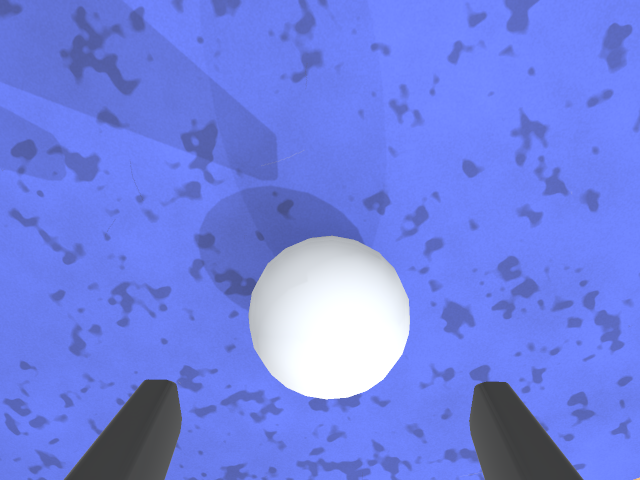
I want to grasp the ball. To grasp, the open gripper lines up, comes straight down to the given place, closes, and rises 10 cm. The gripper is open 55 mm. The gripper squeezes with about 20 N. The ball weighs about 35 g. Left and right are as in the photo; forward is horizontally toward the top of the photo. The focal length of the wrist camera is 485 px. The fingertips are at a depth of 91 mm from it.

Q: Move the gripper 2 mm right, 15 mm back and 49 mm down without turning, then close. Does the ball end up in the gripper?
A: Yes.

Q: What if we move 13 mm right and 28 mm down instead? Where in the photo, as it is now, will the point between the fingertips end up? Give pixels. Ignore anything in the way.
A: (381, 321)

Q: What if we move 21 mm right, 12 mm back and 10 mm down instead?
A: (423, 414)

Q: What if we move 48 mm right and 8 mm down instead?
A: (562, 377)

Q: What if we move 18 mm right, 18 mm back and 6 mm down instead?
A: (409, 449)

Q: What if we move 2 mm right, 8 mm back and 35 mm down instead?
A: (333, 330)

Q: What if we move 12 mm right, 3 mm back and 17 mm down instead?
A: (381, 360)
